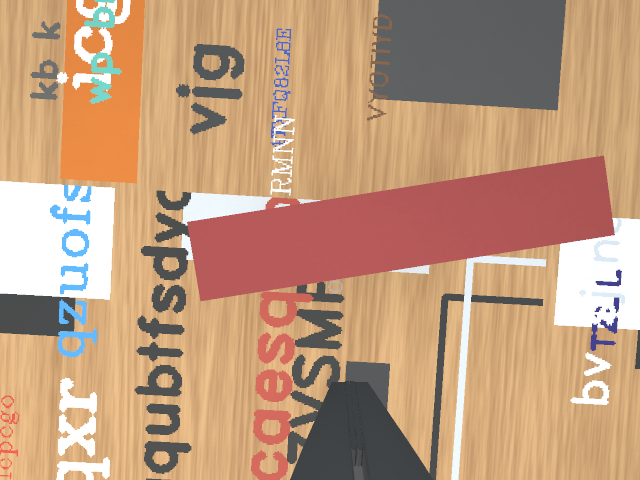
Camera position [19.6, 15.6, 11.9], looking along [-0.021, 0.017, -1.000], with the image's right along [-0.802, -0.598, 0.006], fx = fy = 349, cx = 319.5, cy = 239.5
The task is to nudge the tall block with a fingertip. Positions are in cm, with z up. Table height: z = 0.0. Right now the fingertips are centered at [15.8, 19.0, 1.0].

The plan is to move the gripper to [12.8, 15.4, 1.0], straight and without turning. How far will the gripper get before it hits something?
All the way

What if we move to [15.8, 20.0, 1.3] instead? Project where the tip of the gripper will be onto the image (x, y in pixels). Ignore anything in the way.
[331, 419]

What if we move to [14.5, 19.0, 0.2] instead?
[378, 401]

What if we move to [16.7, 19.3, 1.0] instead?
[320, 376]
